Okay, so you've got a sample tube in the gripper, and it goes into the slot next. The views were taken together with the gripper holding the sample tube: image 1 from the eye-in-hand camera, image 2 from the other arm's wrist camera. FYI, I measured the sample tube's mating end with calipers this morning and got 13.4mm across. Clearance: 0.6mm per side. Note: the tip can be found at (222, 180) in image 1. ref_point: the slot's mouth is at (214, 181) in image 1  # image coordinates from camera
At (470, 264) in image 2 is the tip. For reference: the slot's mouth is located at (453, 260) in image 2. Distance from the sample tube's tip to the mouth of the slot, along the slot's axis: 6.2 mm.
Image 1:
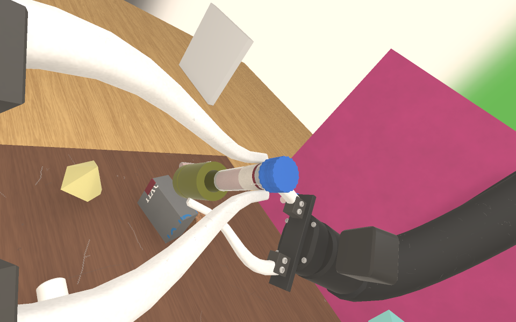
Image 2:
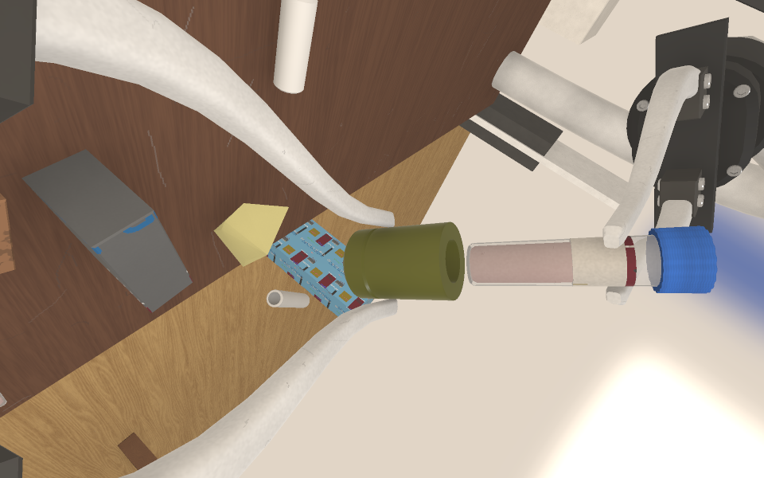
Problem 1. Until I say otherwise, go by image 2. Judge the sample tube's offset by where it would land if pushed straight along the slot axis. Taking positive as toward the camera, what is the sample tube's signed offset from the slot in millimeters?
+1.8 mm
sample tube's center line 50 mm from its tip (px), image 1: (275, 175)
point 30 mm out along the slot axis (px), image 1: (243, 180)
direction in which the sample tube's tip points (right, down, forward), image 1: [-0.62, 0.11, 0.78]
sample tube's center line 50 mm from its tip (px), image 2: (667, 260)
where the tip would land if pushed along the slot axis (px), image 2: (451, 264)
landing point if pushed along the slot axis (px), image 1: (217, 180)
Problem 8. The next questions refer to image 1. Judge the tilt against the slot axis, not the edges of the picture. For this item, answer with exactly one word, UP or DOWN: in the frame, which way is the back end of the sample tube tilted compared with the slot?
UP
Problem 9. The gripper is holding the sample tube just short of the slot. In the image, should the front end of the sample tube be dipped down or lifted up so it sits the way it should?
up
